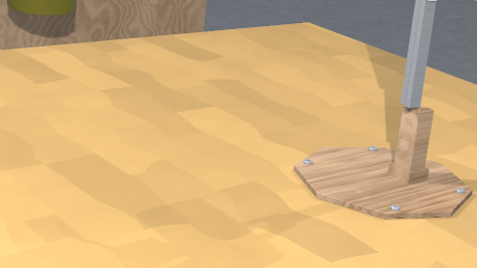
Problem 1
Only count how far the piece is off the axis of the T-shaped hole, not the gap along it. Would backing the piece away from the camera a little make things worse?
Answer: No

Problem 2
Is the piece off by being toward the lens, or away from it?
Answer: Toward the lens, 6.6 mm.

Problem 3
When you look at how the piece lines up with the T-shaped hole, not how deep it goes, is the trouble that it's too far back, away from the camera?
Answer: No

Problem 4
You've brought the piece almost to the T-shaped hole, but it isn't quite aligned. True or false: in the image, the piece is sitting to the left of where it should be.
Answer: True

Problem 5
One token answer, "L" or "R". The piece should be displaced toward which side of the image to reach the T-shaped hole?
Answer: R

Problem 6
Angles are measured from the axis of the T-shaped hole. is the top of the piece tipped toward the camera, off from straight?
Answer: no
